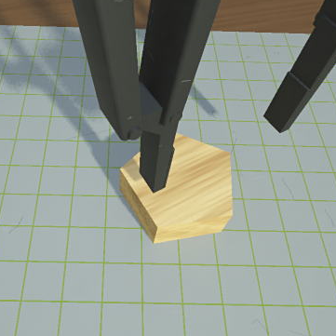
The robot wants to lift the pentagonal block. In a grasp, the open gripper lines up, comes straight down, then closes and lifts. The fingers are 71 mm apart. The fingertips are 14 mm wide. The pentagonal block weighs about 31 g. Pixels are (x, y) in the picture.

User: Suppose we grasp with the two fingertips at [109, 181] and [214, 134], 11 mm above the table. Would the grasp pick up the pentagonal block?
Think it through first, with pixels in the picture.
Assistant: Way in: clear.
The fingers overlap it by 10 mm from their tips.
Width at the pads: 46 mm
Once gripped, the pads press on it about 20° from head-on.
Weight: about 31 g
Center of mass: [177, 186], 20 mm horizontally from the middle of where it's gripped
The pads can hold that.
Answer: Yes.
